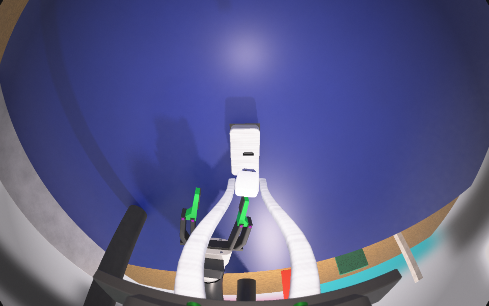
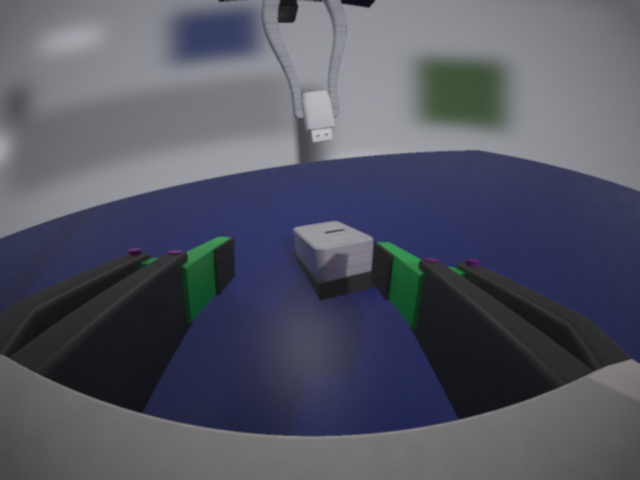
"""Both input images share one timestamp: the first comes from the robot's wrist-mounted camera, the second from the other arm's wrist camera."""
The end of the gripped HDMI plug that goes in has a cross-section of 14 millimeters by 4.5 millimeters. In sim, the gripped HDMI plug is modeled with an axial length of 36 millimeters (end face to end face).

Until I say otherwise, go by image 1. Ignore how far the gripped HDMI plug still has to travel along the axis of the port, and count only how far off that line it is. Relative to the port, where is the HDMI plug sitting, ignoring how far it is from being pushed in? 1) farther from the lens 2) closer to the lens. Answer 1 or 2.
2

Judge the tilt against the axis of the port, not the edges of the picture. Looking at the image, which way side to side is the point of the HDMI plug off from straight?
Right

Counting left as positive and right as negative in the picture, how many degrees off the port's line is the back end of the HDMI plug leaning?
4°

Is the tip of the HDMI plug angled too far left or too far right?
Too far right
